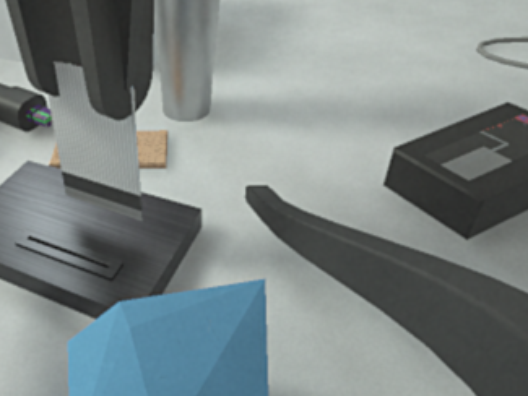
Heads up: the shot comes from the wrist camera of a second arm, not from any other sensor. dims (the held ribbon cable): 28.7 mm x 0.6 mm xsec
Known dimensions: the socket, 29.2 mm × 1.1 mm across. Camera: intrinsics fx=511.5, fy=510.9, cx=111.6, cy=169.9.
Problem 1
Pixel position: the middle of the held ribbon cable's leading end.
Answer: (102, 207)

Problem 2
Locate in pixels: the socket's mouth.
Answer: (66, 251)

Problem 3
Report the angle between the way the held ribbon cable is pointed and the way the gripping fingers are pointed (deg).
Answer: 0

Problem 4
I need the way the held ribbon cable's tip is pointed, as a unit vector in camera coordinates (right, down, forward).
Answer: [0.09, 0.80, 0.59]

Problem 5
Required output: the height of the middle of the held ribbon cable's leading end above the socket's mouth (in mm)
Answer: 5.4

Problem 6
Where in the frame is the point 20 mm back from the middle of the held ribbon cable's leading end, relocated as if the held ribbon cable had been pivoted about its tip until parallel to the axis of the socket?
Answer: (96, 155)

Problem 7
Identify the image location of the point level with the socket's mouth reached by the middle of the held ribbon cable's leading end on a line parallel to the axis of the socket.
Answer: (104, 219)

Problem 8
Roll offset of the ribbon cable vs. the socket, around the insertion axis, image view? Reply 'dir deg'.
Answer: cw 2

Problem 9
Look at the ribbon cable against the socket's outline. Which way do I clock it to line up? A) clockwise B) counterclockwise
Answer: B

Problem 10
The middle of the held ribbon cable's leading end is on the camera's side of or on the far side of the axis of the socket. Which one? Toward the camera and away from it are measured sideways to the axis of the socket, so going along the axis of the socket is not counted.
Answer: far side

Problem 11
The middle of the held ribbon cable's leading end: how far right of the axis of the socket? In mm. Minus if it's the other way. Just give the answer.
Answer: 13.1

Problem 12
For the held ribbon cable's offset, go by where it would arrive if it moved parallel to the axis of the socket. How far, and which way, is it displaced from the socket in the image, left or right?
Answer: 13.1 mm right

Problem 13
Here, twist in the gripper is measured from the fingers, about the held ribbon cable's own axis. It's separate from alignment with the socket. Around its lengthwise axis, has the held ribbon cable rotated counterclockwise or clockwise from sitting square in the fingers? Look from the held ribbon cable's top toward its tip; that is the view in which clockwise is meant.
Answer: counterclockwise
